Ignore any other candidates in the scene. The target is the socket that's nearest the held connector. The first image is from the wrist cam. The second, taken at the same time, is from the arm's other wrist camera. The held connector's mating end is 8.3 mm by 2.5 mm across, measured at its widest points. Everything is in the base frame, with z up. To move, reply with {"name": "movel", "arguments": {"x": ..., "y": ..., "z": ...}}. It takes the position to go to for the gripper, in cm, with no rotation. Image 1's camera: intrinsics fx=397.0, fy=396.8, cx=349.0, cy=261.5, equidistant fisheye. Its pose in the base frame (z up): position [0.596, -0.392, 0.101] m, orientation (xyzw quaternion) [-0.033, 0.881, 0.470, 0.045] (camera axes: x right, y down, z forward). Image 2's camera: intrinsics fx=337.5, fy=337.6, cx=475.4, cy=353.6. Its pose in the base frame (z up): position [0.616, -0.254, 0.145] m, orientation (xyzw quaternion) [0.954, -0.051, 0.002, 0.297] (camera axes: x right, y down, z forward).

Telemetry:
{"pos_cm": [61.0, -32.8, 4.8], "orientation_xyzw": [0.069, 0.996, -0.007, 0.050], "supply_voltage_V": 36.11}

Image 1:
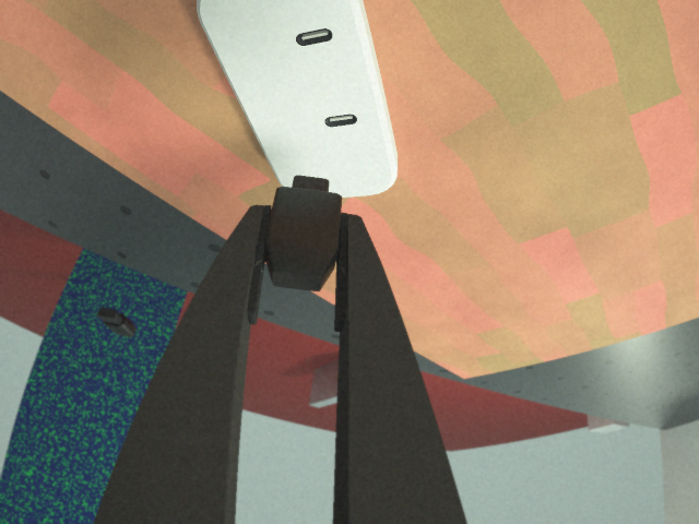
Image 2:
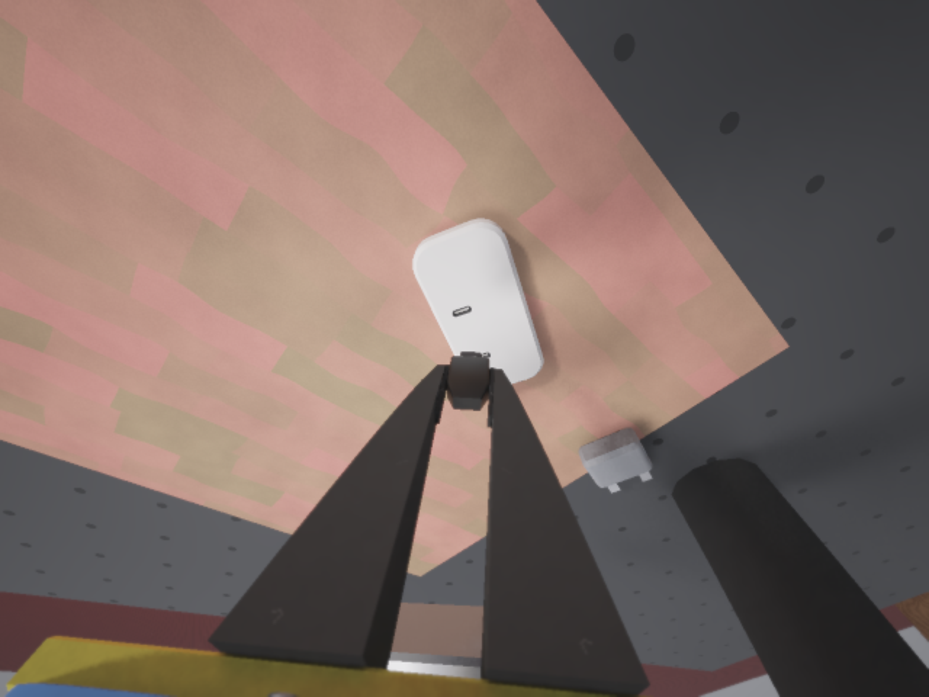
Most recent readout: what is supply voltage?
36.11 V
